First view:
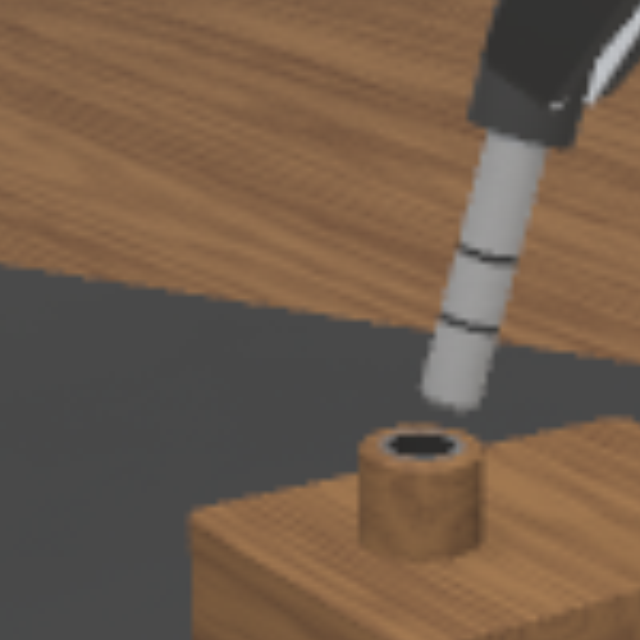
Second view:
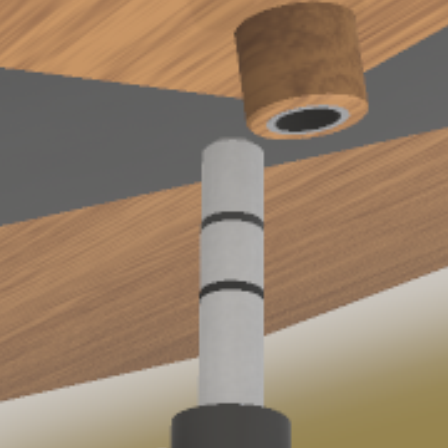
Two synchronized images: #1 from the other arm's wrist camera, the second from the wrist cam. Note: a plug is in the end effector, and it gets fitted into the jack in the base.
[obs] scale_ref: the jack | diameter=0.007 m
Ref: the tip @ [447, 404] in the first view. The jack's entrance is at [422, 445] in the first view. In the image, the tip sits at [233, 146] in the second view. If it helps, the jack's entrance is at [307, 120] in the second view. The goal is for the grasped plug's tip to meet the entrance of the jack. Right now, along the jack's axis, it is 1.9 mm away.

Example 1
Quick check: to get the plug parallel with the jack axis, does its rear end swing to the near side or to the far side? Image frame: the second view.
Far side
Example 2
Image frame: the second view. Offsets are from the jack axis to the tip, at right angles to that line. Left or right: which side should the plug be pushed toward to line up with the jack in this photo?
right
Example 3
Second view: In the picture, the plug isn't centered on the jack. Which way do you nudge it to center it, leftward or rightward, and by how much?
Rightward, 8.0 mm
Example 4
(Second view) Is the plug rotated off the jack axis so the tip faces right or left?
Right
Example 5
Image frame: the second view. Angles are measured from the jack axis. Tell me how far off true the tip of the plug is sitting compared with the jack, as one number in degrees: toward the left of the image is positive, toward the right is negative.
-6°
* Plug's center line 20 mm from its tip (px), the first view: [495, 224]
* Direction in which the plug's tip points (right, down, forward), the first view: [-0.29, 0.93, 0.22]
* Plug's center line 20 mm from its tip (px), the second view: [231, 326]
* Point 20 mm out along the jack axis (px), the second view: [333, 307]
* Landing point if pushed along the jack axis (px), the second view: [230, 129]
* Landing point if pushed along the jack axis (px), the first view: [447, 421]
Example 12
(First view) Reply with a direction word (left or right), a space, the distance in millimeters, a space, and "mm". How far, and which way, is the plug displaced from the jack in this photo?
right 2.5 mm
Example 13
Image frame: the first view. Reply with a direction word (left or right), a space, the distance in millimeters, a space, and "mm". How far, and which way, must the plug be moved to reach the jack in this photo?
left 2.5 mm
